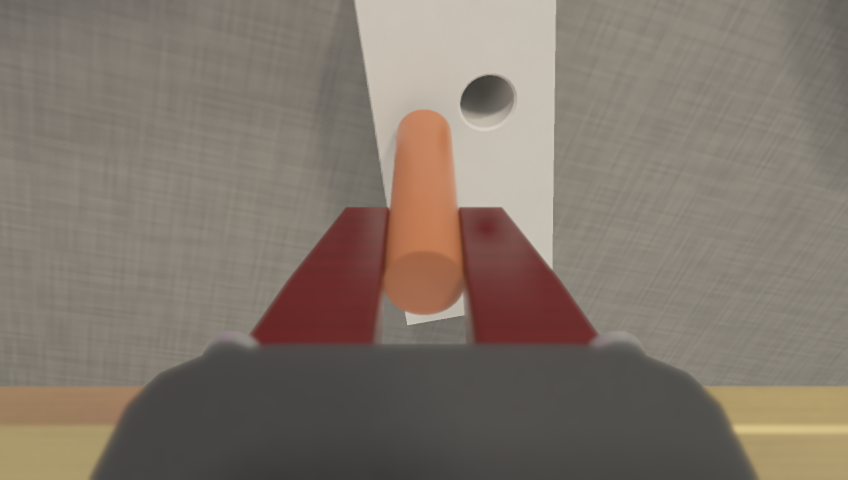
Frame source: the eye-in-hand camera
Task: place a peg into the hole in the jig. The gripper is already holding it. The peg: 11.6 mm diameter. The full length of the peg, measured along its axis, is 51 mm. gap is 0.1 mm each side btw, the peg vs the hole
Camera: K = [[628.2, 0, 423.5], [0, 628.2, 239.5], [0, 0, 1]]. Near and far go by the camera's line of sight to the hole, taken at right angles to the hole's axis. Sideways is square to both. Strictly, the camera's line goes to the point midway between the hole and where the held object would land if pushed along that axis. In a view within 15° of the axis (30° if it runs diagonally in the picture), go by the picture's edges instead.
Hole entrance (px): [487, 102]
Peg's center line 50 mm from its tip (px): [423, 279]
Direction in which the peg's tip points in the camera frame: [0.00, -0.55, 0.83]
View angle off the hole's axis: 25 deg
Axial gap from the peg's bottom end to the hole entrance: 3.2 mm
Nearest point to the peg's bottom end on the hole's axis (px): [491, 108]
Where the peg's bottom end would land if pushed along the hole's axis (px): [421, 129]
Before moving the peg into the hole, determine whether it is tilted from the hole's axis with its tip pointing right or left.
Right
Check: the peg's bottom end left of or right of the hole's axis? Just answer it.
Left
